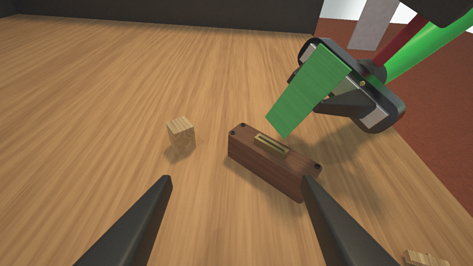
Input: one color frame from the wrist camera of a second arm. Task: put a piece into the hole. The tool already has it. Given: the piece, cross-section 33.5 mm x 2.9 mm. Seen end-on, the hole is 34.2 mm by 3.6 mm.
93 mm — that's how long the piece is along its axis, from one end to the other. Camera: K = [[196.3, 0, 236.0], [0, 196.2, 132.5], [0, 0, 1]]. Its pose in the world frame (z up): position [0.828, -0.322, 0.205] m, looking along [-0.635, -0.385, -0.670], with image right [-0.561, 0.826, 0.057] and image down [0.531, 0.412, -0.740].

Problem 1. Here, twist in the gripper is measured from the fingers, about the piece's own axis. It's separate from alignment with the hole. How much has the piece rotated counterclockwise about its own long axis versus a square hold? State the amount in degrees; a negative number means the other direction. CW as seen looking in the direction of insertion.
4
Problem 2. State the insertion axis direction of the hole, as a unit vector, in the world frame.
[0.00, 0.00, -1.00]
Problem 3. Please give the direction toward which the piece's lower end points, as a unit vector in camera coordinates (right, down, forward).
[-0.37, 0.58, 0.73]
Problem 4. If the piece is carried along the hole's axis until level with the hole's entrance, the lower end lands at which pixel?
(272, 137)
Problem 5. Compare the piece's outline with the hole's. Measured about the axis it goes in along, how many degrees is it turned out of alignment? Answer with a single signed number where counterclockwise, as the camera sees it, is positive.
-10 degrees
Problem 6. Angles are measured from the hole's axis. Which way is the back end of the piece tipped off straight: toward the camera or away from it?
The back end is tipped toward the camera.
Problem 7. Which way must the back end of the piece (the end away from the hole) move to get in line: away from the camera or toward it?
Away from the camera
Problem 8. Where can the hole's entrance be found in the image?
(271, 143)
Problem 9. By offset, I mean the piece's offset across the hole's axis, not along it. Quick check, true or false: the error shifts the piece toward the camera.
False
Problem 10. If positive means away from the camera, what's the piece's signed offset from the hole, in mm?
+10.1 mm
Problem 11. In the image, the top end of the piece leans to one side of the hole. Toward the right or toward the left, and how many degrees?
Toward the right, 20°
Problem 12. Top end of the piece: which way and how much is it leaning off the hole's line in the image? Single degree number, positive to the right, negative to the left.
20°
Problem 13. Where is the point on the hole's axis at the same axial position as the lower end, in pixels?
(273, 133)
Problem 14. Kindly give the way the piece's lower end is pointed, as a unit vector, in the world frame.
[0.05, -0.35, -0.94]
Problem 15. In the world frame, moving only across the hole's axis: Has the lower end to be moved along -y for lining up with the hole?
no
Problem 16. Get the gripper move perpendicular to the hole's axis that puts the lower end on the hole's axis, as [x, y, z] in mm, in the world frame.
[9.5, 3.5, 0.0]
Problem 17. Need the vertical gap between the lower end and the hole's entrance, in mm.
15.7 mm
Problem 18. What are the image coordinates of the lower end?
(274, 127)
